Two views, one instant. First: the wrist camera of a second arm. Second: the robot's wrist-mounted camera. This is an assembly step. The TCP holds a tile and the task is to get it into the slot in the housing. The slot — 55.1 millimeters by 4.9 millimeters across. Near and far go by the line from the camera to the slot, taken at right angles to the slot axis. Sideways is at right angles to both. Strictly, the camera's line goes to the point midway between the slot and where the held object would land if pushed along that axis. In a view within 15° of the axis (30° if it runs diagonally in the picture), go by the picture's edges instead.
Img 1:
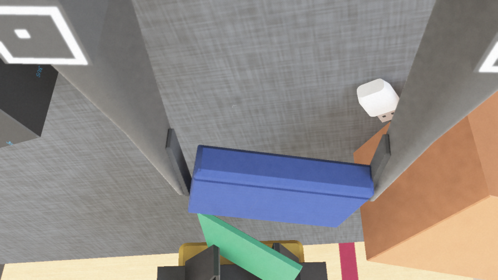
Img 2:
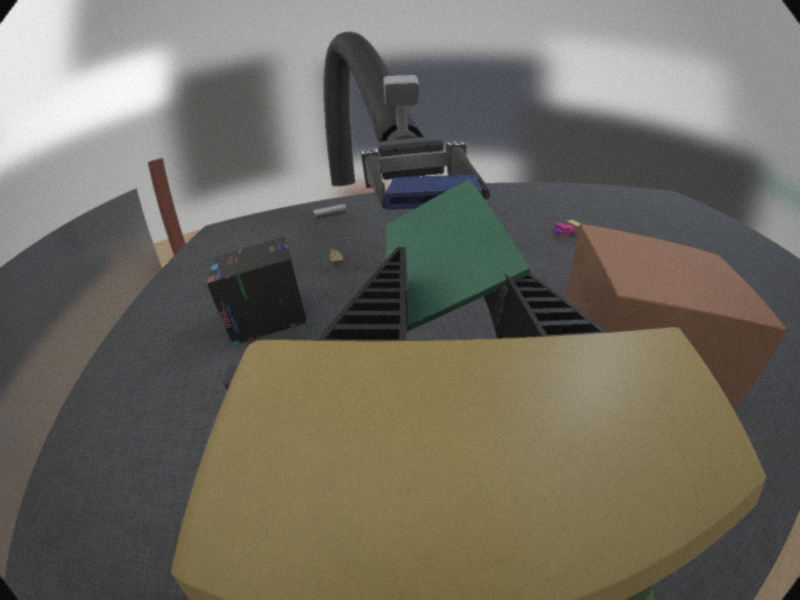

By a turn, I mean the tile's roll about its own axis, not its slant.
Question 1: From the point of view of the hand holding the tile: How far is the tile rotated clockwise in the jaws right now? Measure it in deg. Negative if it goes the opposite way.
-32

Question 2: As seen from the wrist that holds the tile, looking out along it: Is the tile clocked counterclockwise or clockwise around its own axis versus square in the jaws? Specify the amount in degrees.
Counterclockwise, 32 degrees
